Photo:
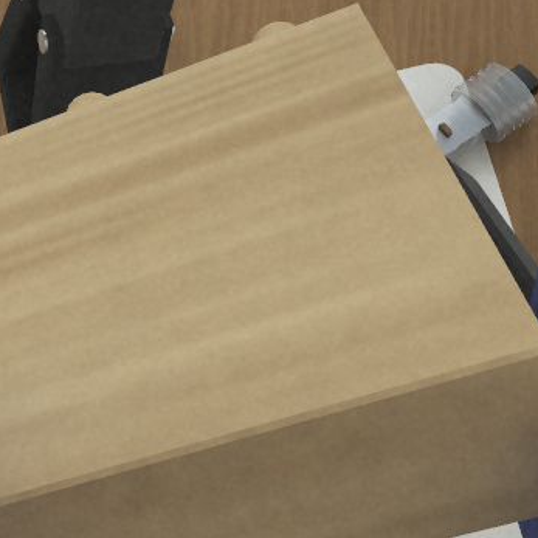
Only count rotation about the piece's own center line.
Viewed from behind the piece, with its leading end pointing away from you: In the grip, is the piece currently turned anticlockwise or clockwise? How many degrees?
Anticlockwise, 14°

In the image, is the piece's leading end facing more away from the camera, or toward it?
Away

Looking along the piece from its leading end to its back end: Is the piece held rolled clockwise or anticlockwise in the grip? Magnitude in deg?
Clockwise, 14°

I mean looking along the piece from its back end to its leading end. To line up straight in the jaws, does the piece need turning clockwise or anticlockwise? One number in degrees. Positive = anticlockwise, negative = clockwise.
-14
